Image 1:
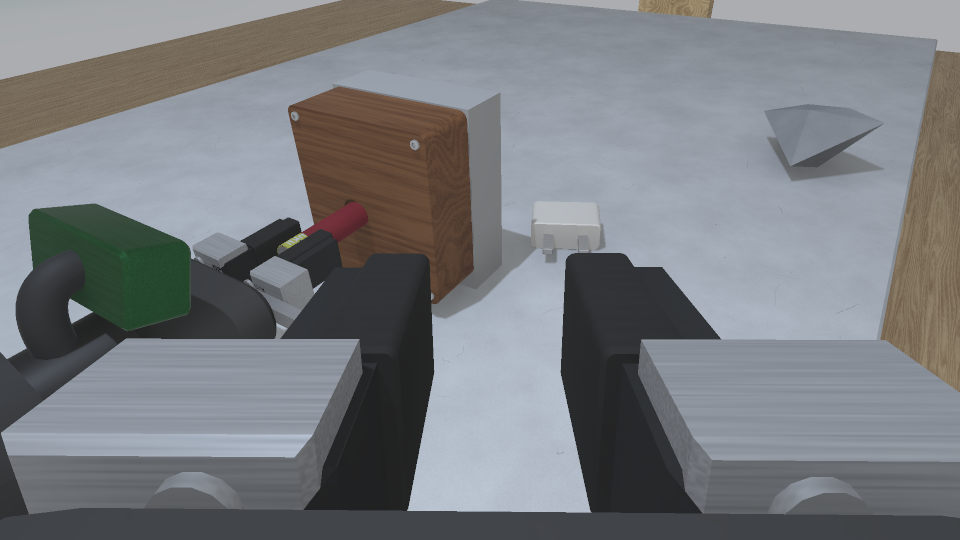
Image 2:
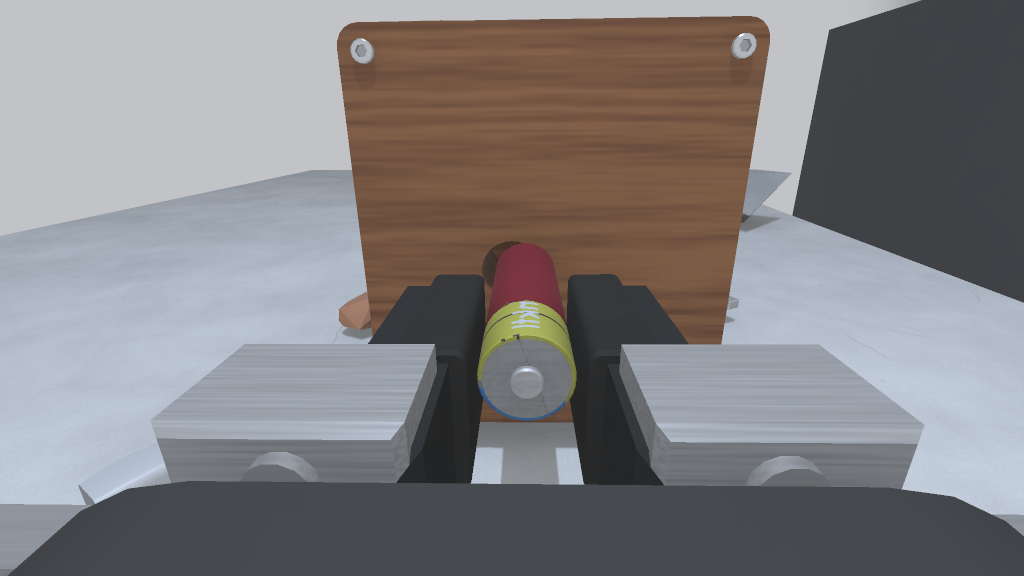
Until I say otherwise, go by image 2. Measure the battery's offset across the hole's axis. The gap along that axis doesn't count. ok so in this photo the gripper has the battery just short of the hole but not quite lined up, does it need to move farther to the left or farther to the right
farther to the left
